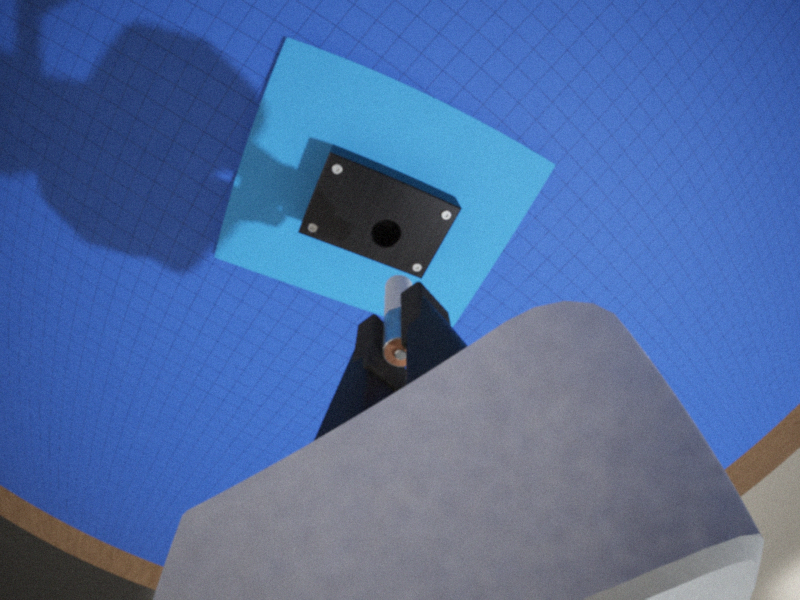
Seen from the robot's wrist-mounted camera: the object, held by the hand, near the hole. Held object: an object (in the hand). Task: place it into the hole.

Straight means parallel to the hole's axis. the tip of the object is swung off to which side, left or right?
right

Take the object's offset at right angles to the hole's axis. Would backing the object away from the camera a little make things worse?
Yes

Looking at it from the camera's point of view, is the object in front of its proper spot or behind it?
behind

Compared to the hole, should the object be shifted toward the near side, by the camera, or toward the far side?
Toward the near side, 6.0 mm.

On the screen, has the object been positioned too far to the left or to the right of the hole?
It has been positioned too far to the right.

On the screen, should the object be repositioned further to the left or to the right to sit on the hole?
It should be repositioned further to the left.

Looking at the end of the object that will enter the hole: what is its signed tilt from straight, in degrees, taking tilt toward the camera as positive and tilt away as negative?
-6.4°

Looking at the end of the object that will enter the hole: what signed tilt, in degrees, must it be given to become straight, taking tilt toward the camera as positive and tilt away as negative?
6.4°
